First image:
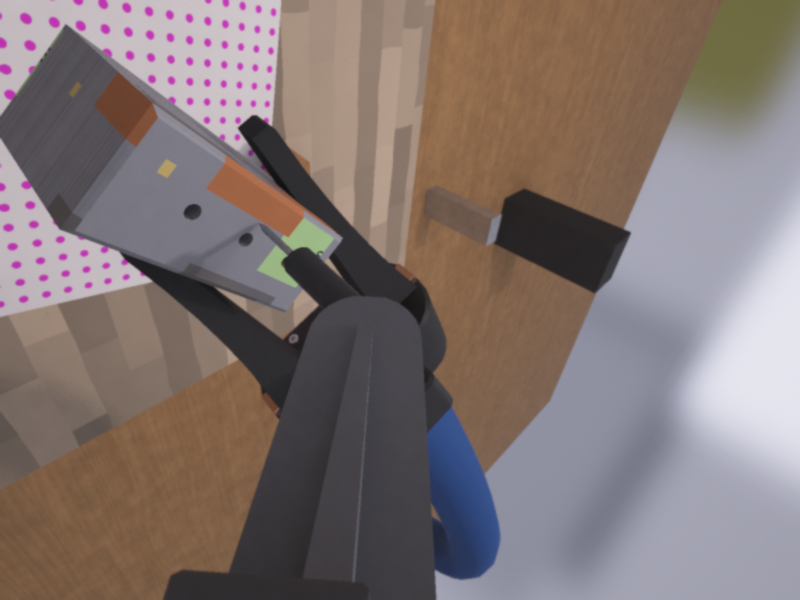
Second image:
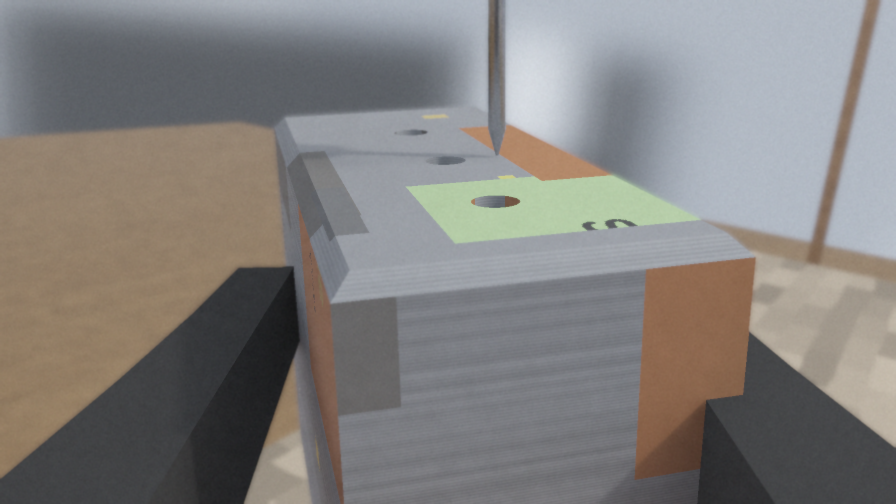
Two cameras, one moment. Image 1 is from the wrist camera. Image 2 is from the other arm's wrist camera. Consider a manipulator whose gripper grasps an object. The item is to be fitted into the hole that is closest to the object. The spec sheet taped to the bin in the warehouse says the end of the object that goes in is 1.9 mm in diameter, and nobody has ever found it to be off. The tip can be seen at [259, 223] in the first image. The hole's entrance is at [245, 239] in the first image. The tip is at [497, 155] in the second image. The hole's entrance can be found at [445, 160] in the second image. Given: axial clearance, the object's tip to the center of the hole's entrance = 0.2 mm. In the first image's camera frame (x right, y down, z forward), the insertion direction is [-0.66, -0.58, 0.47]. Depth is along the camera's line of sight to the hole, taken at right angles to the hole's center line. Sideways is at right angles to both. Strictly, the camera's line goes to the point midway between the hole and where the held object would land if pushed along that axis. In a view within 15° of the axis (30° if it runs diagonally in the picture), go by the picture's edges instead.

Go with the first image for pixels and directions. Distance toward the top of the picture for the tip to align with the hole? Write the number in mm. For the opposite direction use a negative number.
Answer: -5.6
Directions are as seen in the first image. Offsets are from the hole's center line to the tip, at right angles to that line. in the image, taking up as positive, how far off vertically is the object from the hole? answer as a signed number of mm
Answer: +5.6 mm
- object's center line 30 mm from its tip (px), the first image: [326, 287]
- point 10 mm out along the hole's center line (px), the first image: [266, 260]
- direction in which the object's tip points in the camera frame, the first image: [-0.66, -0.58, 0.47]
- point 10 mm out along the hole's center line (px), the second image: [443, 64]
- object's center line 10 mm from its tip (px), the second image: [496, 60]
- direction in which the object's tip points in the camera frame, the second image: [0.02, 0.95, 0.31]
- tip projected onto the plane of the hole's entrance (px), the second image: [497, 156]
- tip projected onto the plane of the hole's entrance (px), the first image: [258, 222]
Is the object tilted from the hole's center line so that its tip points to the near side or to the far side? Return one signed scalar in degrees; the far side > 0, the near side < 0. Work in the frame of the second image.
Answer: 0
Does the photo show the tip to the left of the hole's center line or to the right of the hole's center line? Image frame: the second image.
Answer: right
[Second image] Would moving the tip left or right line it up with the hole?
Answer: left
